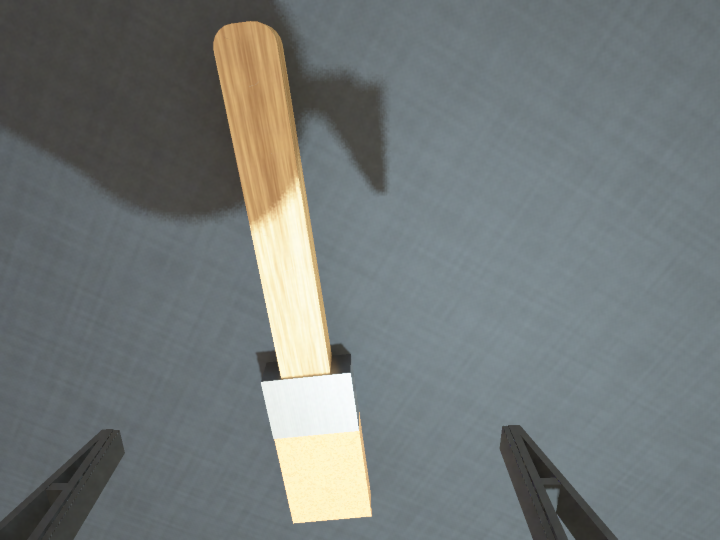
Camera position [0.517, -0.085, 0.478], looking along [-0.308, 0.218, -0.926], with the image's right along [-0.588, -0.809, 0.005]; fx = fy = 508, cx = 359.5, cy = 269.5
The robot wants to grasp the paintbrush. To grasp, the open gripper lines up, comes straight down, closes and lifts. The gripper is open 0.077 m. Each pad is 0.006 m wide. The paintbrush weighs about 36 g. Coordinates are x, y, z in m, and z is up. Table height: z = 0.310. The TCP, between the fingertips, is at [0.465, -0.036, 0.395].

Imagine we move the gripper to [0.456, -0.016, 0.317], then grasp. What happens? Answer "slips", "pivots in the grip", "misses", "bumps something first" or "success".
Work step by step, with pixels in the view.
Open fingertips: [194, 333] and [407, 331]
Their height above the table: 0.007 m
Way in: clear.
The fingers overlap it by 0.005 m from their tips.
Width at the pads: 0.018 m
Once gripped, the pads press on it about 5° from head-on.
Weight: about 36 g
Center of mass: [303, 344], 0.005 m horizontally from the middle of where it's gripped
The pads can hold that.
Answer: success
